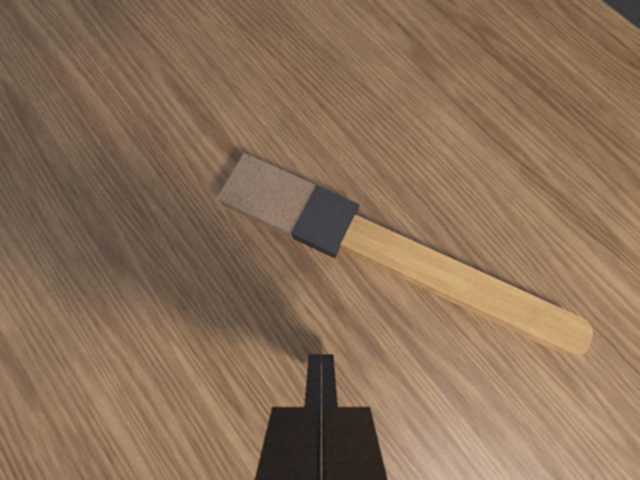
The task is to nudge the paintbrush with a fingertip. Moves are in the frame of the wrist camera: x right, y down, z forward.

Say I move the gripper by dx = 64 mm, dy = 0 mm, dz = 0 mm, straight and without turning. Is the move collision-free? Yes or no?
Yes
